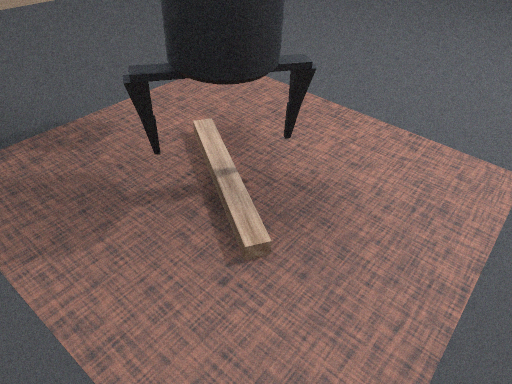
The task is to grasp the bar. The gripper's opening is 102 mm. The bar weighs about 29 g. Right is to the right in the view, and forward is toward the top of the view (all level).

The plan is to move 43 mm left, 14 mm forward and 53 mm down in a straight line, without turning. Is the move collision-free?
No
